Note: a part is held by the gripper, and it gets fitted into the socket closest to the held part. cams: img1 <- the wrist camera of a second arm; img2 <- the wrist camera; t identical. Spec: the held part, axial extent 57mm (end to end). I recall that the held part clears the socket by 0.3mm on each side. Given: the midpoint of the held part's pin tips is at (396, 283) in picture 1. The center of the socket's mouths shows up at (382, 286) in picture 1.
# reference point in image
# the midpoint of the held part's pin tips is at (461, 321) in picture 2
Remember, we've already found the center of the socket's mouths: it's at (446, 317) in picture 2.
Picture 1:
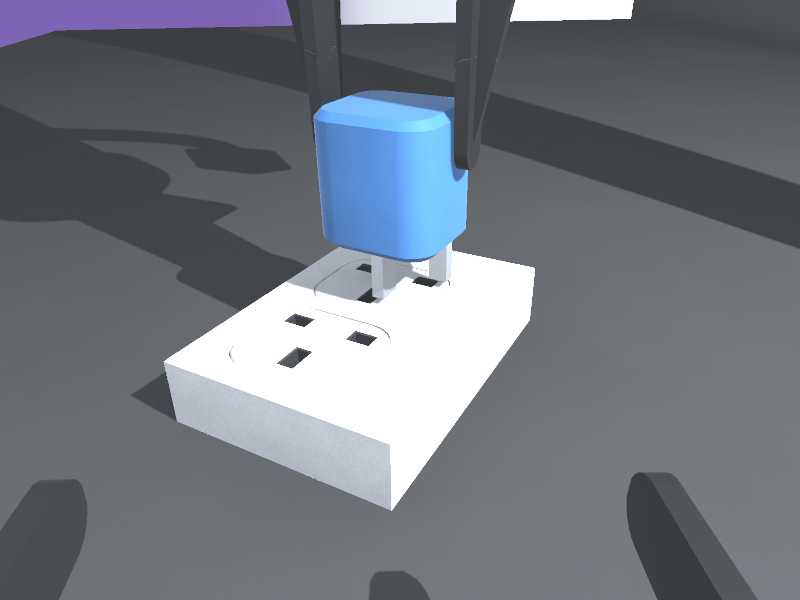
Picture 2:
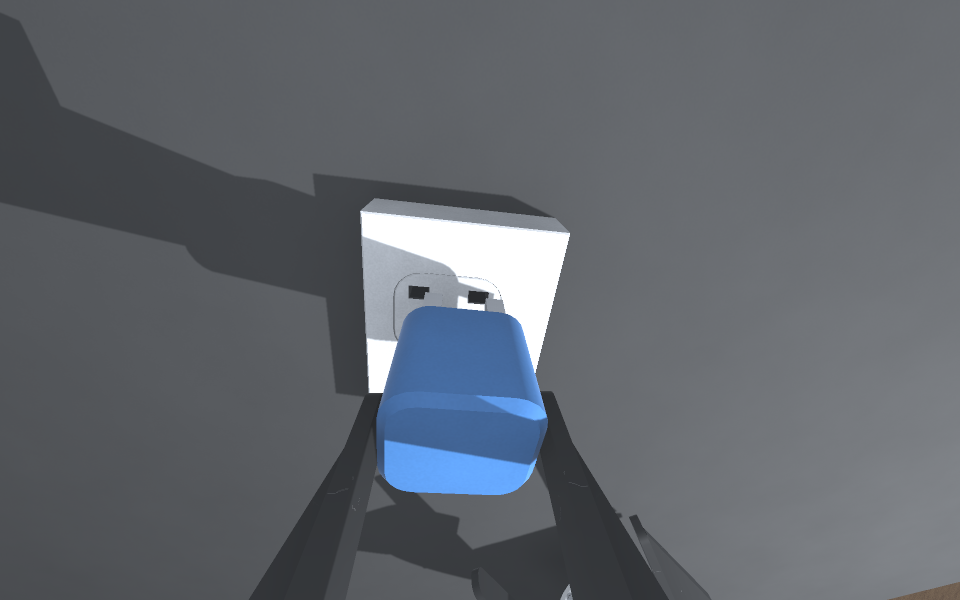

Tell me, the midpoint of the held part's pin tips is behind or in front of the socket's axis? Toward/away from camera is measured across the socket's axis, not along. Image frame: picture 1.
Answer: In front
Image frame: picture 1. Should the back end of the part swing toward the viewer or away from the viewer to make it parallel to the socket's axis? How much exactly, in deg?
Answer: Away, 1°
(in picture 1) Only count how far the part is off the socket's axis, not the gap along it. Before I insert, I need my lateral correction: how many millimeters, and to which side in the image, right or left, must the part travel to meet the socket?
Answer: 4.7 mm, left
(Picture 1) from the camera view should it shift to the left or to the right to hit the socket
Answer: to the left
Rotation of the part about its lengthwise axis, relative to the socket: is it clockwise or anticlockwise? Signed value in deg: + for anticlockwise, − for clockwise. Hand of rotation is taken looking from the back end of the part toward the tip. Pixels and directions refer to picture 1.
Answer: -1
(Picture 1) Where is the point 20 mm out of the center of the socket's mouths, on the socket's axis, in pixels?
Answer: (381, 230)
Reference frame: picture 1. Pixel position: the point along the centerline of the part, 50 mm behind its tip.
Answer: (392, 130)
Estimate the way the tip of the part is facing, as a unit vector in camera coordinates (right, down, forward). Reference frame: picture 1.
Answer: [0.02, 0.87, 0.50]
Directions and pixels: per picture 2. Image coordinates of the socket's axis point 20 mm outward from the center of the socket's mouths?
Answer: (444, 348)
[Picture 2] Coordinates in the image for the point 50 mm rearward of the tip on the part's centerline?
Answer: (460, 430)
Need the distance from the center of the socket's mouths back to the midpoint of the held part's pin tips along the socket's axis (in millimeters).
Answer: 2.3 mm
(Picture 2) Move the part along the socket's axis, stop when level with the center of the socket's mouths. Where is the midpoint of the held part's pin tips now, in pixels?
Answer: (461, 318)
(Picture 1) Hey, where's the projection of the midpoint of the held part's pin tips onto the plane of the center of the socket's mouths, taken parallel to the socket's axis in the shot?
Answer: (396, 290)
